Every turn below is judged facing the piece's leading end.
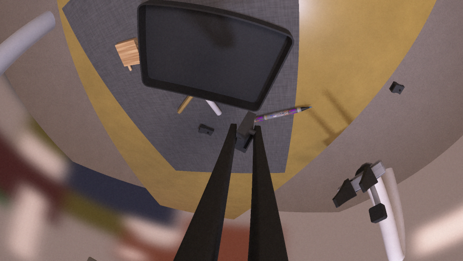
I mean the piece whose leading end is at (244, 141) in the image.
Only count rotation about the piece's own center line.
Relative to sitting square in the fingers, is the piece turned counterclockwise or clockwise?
Counterclockwise
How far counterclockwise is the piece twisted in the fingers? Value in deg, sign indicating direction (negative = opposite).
22
